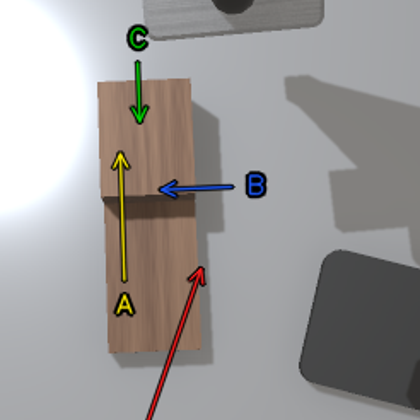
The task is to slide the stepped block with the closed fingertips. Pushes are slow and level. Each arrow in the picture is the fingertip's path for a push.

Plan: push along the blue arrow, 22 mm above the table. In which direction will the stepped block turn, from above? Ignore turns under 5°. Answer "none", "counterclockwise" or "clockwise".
none
